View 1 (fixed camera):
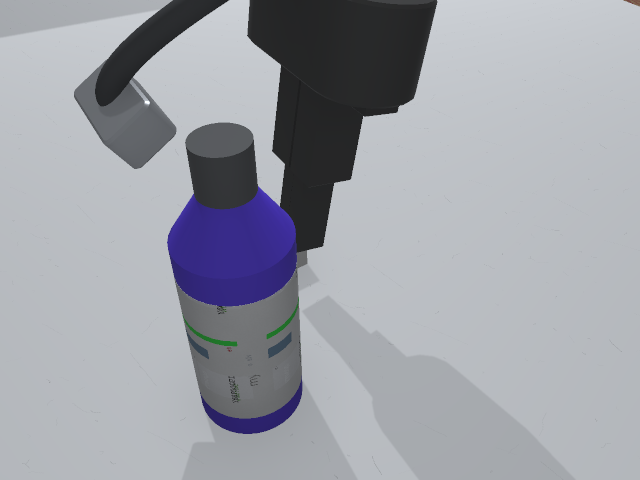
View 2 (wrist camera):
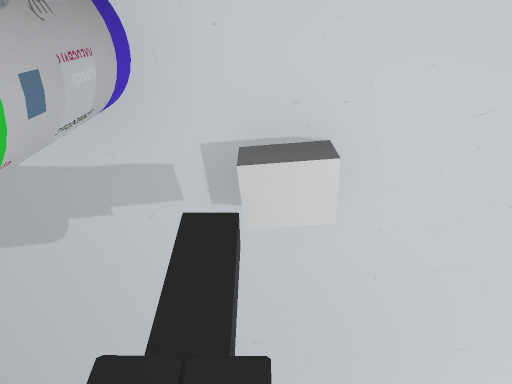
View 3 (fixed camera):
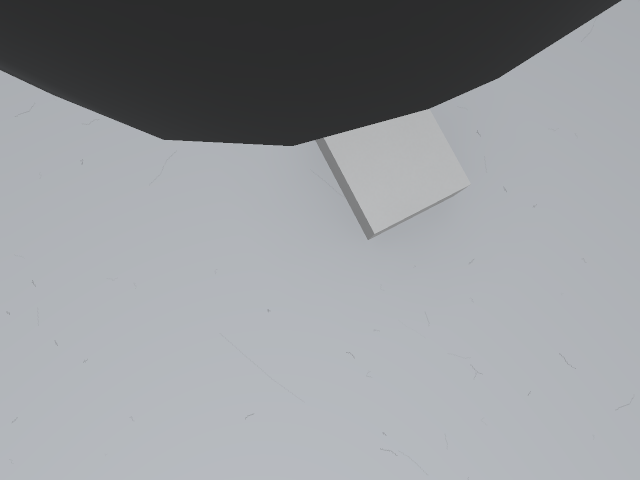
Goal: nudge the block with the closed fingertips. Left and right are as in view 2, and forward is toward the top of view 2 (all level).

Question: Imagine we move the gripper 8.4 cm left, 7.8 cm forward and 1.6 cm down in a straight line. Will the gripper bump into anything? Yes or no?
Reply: Yes
